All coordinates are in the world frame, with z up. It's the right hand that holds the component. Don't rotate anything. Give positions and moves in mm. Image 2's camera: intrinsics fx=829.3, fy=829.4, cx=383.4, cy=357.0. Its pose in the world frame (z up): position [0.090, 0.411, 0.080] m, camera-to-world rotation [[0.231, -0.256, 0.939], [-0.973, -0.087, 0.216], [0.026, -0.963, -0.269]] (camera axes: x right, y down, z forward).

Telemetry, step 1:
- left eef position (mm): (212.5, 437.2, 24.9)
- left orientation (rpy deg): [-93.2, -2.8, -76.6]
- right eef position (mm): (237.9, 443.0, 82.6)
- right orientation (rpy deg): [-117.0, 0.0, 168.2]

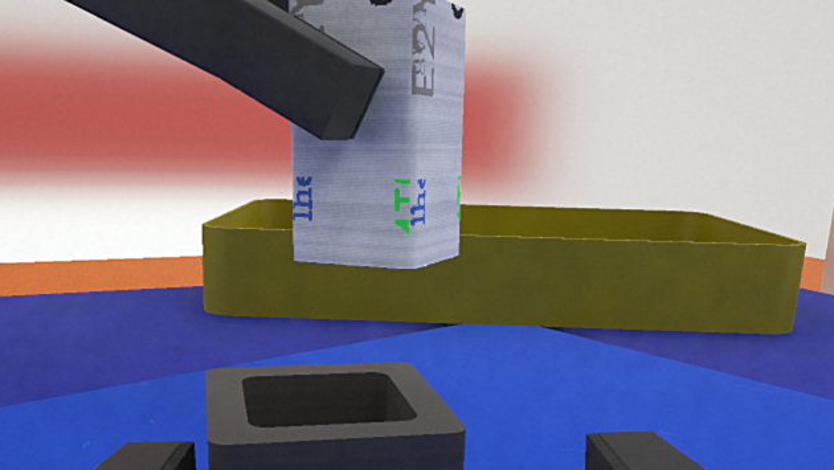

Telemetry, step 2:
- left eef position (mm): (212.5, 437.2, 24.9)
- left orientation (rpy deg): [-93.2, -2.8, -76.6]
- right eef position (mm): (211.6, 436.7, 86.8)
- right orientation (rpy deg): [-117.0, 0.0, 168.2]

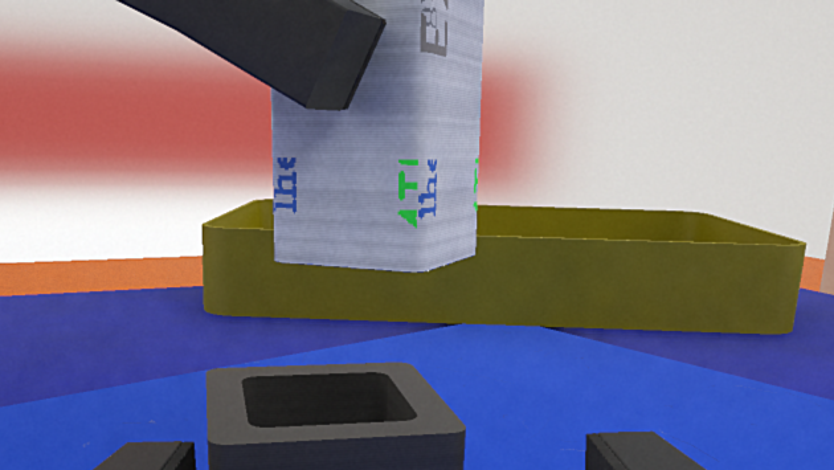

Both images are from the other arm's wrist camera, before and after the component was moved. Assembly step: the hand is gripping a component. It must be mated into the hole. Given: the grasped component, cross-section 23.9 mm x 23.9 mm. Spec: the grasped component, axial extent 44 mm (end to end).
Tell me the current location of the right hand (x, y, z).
(211.6, 436.7, 86.8)

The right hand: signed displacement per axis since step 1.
(-26.3, -6.3, 4.2)

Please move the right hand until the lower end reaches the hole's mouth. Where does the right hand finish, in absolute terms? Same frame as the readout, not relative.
(208.5, 444.1, 64.7)
